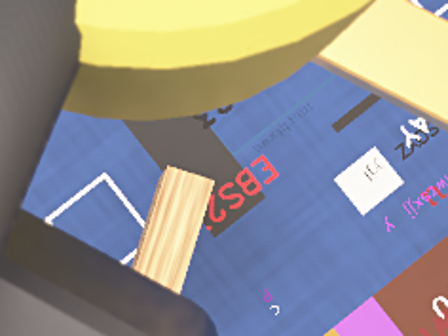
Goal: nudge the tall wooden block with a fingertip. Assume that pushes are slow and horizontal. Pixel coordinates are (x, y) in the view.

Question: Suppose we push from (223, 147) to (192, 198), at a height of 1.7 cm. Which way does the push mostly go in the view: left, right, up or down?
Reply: down

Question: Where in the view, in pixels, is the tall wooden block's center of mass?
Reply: (163, 248)

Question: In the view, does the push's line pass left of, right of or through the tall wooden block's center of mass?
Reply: Through it

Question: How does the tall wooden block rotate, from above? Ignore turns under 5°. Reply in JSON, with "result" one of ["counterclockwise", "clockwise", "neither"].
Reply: {"result": "neither"}
